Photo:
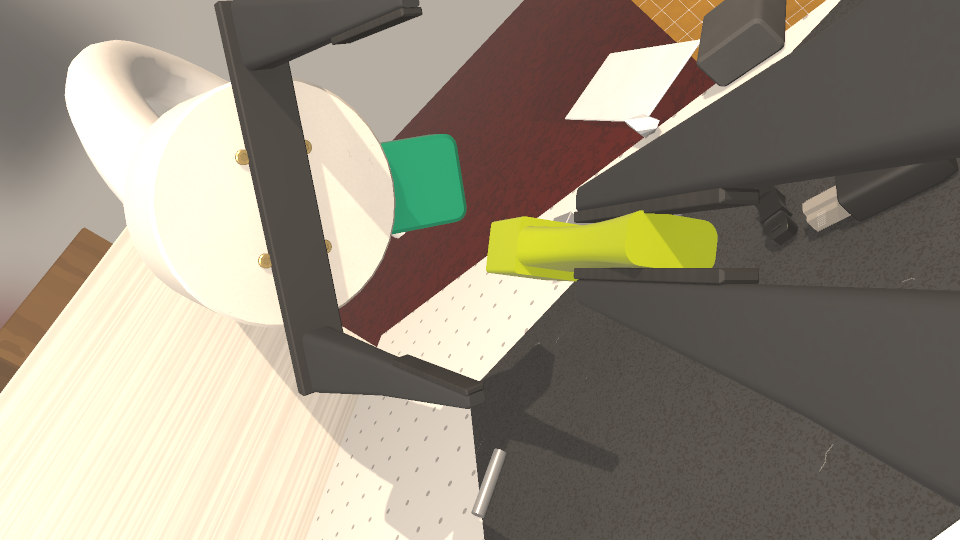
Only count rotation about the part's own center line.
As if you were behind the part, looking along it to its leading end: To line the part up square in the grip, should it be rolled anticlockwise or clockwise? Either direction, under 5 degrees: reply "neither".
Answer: Anticlockwise

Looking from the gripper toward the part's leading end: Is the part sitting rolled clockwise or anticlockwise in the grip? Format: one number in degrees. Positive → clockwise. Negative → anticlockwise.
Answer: +7

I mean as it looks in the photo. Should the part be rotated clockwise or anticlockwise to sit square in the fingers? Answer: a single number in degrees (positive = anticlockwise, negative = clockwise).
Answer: +7
